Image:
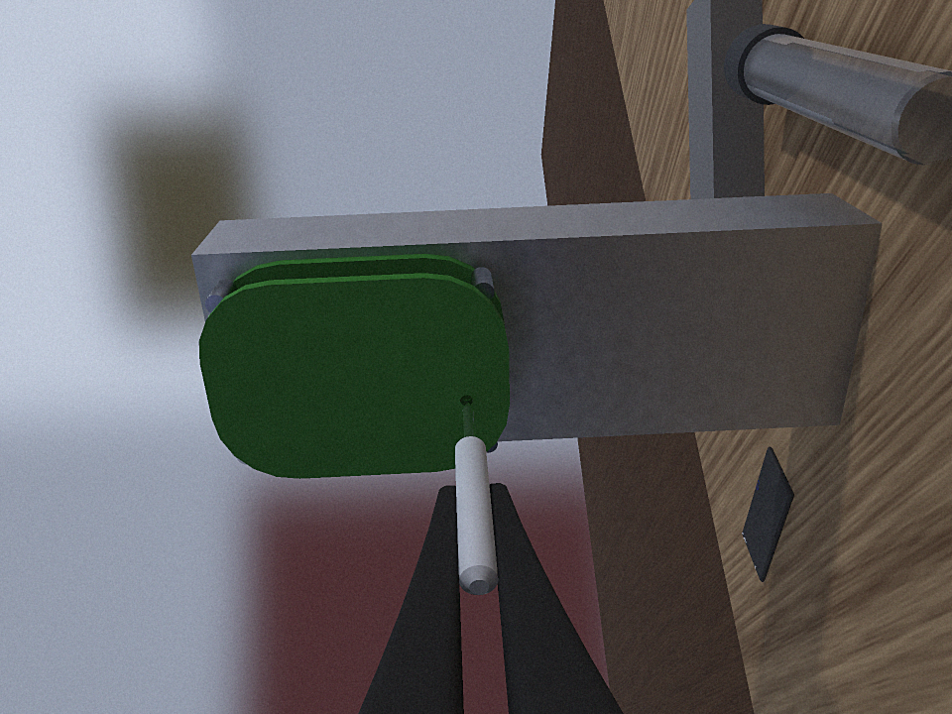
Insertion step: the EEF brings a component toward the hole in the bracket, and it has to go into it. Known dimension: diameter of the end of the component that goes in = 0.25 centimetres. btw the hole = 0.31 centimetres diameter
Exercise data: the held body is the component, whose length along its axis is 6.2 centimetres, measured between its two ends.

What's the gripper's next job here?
It's lined up and straight, so guide it straight in.

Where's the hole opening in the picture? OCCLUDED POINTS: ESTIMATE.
[466, 400]

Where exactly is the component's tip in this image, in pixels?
[467, 402]

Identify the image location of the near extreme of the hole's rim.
[466, 395]

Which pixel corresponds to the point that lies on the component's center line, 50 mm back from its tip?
[476, 539]

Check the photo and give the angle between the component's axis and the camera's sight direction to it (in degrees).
30 degrees

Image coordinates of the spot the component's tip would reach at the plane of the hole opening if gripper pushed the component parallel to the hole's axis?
[467, 399]

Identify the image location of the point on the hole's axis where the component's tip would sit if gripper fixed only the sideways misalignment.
[466, 403]
